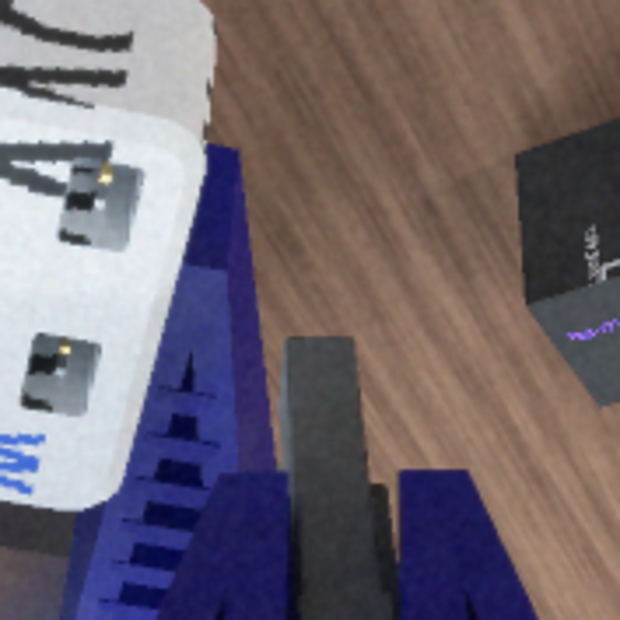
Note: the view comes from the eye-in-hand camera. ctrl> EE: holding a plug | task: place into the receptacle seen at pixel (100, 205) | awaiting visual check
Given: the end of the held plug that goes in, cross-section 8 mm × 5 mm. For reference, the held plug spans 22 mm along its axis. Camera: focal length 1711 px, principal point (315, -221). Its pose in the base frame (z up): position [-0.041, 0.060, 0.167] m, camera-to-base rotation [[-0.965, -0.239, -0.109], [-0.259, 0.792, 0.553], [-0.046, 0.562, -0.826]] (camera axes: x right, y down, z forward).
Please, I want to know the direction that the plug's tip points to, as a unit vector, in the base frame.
[0.12, 0.03, -0.99]
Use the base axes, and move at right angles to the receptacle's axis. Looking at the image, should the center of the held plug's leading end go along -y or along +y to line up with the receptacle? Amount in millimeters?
-y, 3 mm
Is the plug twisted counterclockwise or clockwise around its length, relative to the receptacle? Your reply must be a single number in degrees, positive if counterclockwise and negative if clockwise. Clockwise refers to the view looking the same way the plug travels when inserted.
10
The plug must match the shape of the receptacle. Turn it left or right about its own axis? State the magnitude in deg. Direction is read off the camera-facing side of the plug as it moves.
right, 10°
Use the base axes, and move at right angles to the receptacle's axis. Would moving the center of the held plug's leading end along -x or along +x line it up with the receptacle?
+x
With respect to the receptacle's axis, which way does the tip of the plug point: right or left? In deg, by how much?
left, 5°
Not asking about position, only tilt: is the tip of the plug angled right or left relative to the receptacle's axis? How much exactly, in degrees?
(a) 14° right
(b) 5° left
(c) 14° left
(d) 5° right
b
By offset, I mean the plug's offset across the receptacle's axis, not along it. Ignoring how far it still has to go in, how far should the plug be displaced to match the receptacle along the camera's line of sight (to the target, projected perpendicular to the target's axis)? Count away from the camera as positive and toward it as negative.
-6 mm
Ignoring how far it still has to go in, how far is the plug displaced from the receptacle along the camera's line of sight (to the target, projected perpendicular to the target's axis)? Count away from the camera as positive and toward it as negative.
+6 mm
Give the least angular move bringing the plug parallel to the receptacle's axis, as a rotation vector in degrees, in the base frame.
[6, 6, 1]
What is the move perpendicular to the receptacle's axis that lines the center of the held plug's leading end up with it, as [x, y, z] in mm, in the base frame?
[17.3, -3.3, -0.2]
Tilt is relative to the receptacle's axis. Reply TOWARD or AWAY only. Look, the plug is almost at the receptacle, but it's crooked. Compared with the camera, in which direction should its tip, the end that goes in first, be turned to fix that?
AWAY
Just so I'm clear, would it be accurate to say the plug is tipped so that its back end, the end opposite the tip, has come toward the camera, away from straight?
No
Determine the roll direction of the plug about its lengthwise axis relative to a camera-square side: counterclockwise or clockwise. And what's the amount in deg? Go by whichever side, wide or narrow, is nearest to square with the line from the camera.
clockwise, 7°
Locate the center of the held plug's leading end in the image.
(315, 369)
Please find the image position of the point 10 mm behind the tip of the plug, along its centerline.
(326, 497)
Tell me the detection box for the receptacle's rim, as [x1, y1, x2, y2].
[54, 155, 147, 254]
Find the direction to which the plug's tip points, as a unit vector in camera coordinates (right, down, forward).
[-0.07, -0.57, 0.82]
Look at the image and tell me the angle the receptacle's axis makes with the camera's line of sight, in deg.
42°
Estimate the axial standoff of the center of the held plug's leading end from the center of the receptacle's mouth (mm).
8 mm
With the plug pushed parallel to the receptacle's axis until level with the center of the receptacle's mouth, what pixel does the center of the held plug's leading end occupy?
(316, 285)
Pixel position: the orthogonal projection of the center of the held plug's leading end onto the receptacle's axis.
(86, 287)
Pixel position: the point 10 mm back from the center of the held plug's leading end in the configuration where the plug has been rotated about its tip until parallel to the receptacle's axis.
(315, 485)
